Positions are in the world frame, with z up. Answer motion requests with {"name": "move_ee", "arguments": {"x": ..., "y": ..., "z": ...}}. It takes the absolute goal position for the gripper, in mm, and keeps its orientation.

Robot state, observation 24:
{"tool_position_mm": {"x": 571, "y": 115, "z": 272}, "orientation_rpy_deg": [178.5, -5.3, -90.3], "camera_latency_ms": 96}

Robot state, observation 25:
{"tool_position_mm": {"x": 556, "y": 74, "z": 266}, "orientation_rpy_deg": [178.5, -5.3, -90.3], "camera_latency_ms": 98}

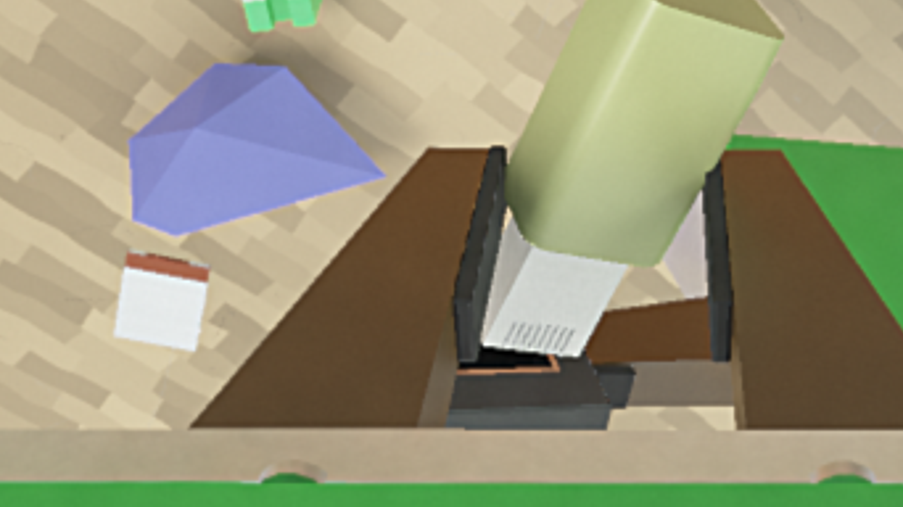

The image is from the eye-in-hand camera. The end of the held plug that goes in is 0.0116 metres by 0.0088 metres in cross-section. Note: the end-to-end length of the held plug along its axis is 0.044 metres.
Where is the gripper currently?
{"x": 556, "y": 74, "z": 266}
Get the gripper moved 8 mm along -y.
{"name": "move_ee", "arguments": {"x": 556, "y": 66, "z": 266}}
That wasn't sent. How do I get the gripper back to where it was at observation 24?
{"name": "move_ee", "arguments": {"x": 571, "y": 115, "z": 272}}
